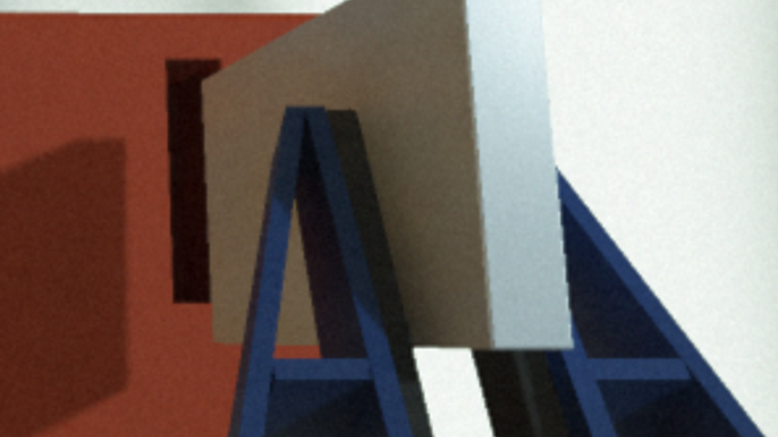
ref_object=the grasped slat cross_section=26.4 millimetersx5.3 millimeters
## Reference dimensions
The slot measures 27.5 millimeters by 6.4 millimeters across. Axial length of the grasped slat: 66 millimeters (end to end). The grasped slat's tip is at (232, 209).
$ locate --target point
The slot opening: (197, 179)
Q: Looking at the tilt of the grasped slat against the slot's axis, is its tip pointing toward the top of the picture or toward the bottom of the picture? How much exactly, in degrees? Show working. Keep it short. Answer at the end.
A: Tip at (232, 209)
50 mm back along its center line: (420, 161)
If it were straight, that would be at (386, 184)
The difference has a component of 23.3 px toward the top of the picture
At about 13.87 px/mm, that's 23.3 / 13.87 = 1.7 mm
Its rear end leans asin(1.7 / 50) = 2° that way, so its tip points toward the bottom of the picture
=> 2 deg down
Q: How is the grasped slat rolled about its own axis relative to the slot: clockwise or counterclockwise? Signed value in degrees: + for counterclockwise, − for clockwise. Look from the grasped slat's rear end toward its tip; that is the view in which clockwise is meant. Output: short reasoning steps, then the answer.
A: Across its tip, its midline runs from (226, 81) to (238, 343)
Matched to the slot, that would run from (226, 81) to (238, 343)
So it's rolled about 0°
=> 0
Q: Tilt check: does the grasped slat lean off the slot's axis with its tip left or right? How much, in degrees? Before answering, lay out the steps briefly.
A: Tip at (232, 209)
50 mm back along its center line: (420, 161)
If it were straight, that would be at (386, 184)
The difference has a component of 36.1 px right
At about 13.57 px/mm, that's 36.1 / 13.57 = 2.7 mm
Its rear end leans asin(2.7 / 50) = 3° that way, so its tip points left
=> 3 deg left
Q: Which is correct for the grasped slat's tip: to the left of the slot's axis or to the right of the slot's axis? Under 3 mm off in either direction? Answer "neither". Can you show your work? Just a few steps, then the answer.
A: Tip at (232, 209), slot at (197, 179)
Gap along the axis ≈ 18.3 mm
Pushed straight in, it lands at (196, 215)
Its miss has a component of 2.3 px left
Scale that way ≈ 8.79 px/mm
Offset = 2.3 / 8.79 = 0.3 mm
=> neither
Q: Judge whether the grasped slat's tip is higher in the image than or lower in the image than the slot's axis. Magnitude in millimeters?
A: 4.1 mm lower
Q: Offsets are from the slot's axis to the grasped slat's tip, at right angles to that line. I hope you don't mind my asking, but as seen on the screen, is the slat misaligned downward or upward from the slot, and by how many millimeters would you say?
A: Downward, 4.1 mm
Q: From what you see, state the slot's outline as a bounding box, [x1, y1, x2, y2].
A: [165, 58, 230, 303]
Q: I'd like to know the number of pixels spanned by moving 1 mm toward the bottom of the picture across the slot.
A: 8.9
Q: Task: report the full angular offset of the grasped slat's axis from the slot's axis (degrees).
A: 4
